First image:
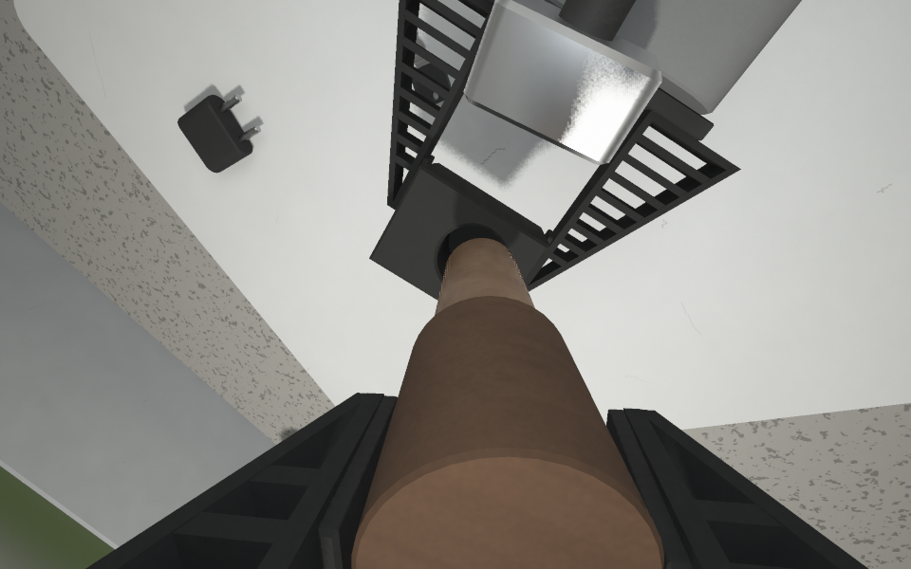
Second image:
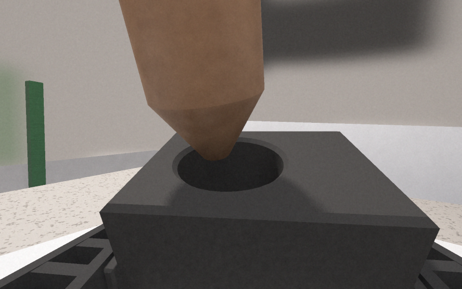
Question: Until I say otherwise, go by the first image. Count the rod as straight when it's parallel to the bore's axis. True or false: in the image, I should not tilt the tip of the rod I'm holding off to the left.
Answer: True

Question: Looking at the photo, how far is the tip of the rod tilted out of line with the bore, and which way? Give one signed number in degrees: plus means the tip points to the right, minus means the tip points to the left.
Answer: -5°

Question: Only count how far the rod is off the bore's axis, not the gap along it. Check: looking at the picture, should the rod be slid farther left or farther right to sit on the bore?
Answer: Farther left

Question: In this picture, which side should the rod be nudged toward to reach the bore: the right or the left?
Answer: It should be nudged toward the left.
